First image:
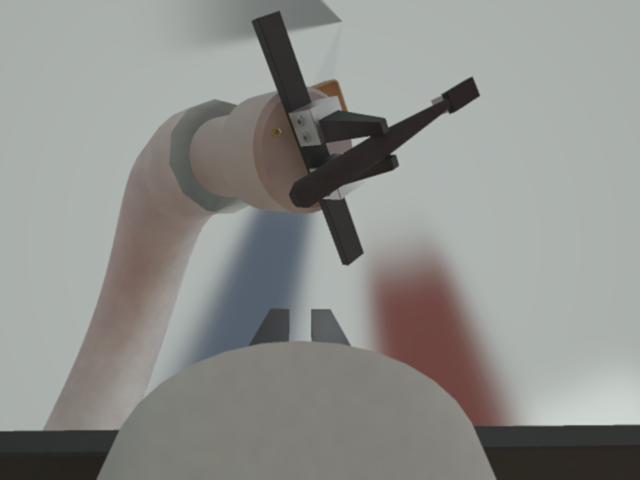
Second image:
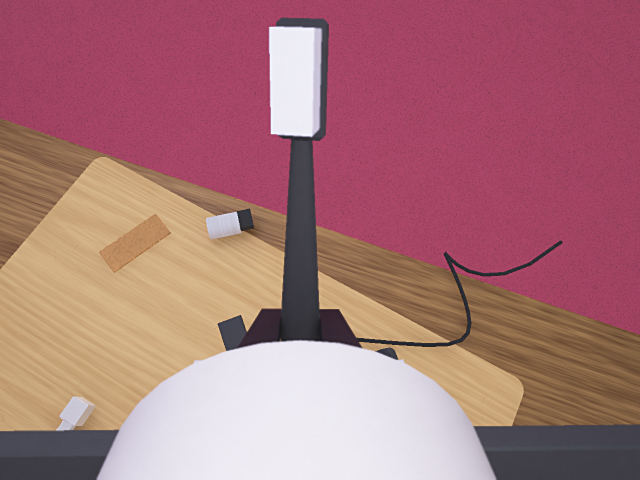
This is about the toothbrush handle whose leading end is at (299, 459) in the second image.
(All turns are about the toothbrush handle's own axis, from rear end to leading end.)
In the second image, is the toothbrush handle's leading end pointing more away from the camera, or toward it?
Away
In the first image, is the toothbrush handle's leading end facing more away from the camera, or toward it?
Toward
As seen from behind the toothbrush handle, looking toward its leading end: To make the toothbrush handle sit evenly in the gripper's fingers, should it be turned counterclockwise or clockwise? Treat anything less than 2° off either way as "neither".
Counterclockwise
